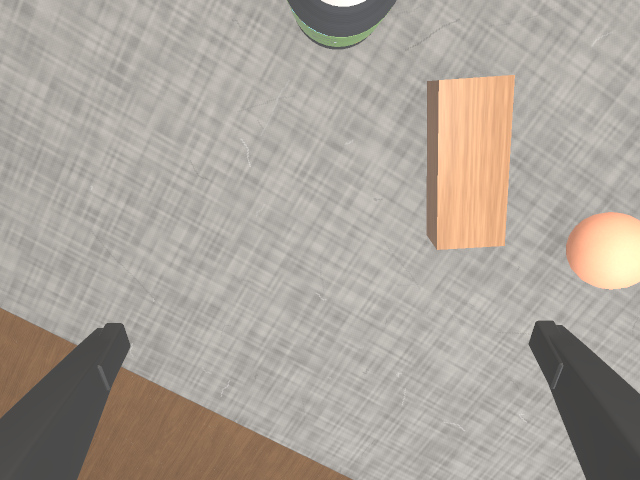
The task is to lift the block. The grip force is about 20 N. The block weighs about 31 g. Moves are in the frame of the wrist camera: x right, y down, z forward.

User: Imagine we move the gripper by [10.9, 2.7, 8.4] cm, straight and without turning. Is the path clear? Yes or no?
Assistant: Yes

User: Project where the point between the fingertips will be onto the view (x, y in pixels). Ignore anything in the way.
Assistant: [565, 355]

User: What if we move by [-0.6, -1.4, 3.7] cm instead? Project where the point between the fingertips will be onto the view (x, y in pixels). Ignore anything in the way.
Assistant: [309, 272]

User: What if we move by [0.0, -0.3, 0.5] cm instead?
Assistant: [327, 318]

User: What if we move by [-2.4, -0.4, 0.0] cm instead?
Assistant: [238, 320]

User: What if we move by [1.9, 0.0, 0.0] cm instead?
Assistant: [397, 333]

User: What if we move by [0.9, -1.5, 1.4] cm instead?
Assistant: [358, 276]

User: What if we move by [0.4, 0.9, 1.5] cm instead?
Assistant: [339, 354]
